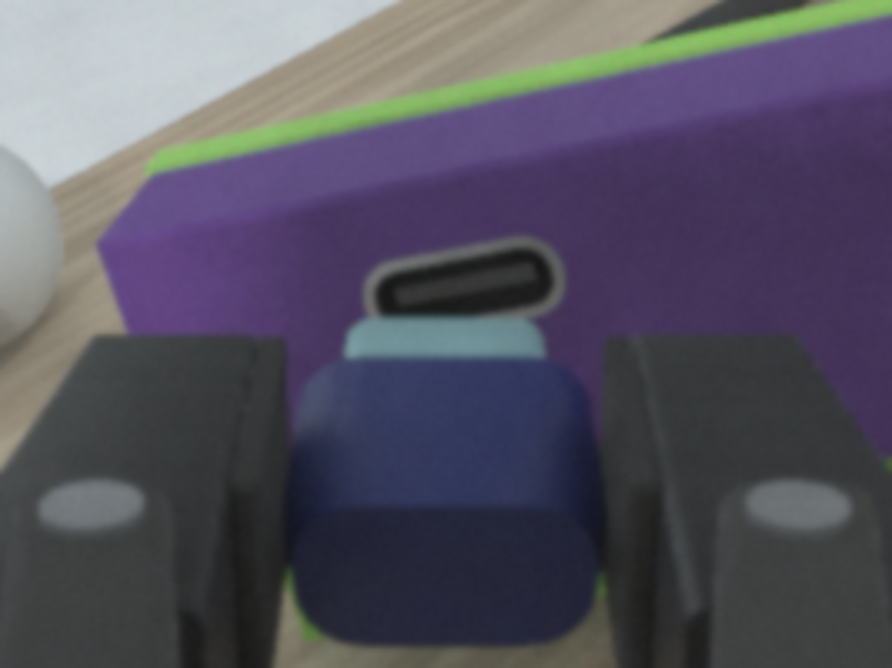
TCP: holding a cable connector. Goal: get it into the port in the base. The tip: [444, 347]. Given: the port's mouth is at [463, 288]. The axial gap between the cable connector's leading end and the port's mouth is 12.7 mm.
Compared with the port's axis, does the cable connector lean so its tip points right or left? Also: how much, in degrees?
Left, 8 deg
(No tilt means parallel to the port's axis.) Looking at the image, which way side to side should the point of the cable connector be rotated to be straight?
Right
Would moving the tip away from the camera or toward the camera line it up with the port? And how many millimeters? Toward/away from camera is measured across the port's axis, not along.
Away, 1 mm
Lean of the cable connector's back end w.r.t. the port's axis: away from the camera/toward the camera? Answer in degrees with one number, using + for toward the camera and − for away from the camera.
5
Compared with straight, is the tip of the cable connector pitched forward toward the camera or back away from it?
The tip is pitched back away from the camera.
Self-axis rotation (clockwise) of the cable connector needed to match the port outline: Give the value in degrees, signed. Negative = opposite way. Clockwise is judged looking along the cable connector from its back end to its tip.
-15
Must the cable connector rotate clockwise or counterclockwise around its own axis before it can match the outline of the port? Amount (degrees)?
Counterclockwise, 15 deg
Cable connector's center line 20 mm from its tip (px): [444, 483]
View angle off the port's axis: 24 deg
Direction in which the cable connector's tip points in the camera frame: [0.00, -0.40, 0.91]
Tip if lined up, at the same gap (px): [434, 364]
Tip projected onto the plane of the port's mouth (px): [473, 272]
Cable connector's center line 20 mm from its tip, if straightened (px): [389, 491]
